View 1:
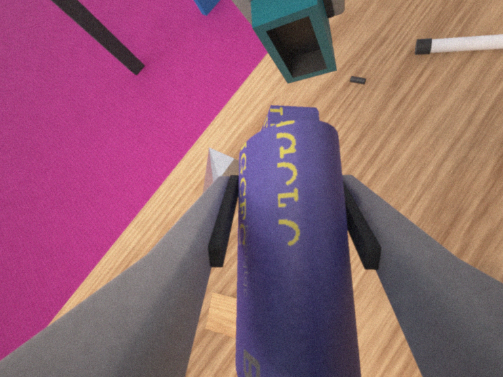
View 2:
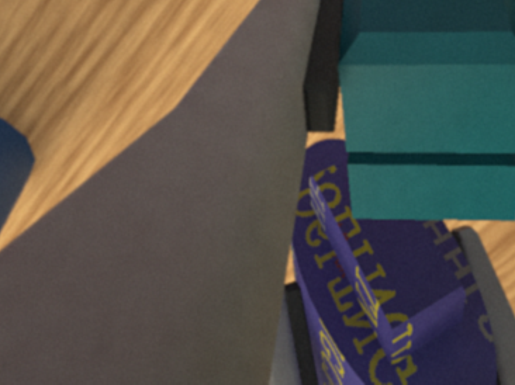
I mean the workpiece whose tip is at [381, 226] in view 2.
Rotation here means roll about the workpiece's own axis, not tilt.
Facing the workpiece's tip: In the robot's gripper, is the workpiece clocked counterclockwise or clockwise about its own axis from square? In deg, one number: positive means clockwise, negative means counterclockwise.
-10
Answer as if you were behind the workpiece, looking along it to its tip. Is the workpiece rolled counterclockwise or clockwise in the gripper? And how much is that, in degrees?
10 degrees clockwise
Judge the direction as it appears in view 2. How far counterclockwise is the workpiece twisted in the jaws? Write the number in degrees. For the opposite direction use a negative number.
10
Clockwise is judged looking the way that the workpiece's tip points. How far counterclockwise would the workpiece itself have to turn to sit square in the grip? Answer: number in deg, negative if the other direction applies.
10
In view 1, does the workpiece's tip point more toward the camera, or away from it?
Away
